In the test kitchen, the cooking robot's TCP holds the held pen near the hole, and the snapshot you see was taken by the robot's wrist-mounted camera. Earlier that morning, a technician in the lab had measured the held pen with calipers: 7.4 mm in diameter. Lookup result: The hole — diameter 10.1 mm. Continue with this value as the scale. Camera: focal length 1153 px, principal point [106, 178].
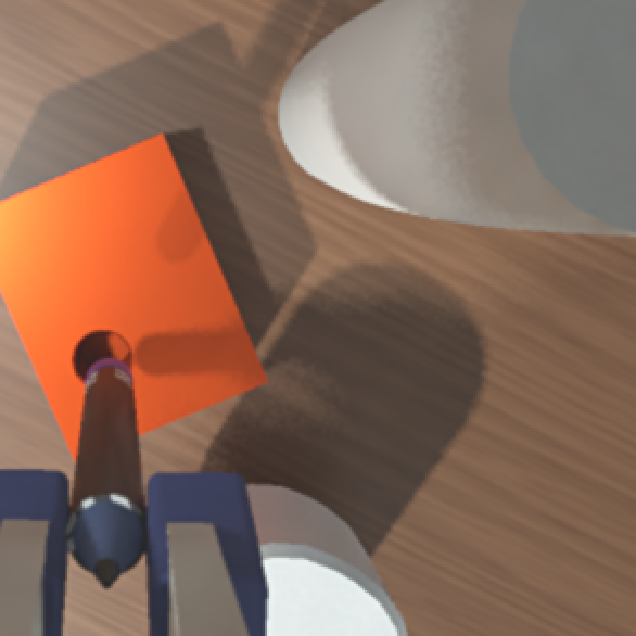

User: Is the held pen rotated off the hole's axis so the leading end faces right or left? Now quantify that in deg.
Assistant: Left, 1.2 degrees

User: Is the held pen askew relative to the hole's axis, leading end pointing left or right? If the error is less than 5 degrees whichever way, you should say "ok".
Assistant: ok

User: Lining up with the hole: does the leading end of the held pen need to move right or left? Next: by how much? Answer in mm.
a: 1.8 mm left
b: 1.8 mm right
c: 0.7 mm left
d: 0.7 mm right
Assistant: a

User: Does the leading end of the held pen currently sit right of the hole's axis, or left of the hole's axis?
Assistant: Right

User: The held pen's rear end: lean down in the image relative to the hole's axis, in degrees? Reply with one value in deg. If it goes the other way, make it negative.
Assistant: -1.8

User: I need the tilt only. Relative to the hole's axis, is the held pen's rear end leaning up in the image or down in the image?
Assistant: Up

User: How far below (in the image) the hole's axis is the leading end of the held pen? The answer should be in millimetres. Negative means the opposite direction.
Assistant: -1.2

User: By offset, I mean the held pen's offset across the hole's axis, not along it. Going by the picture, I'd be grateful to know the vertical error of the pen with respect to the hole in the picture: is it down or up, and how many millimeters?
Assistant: Up, 1.2 mm

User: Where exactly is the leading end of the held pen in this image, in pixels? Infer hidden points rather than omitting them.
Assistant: [109, 380]

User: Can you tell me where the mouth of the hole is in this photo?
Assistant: [102, 360]

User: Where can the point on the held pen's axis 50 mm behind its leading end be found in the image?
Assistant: [108, 457]

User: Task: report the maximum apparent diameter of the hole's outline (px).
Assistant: 56 px

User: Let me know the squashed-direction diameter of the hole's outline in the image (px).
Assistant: 56 px

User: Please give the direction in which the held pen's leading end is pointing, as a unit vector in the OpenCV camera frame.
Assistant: [0.01, 0.00, 1.00]

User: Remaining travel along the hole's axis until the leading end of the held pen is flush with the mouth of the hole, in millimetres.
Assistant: Can't tell exactly when looking along the axis: probably 17 to 39 mm. A side view would help.

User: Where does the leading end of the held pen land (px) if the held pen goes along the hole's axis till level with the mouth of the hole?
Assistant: [112, 353]
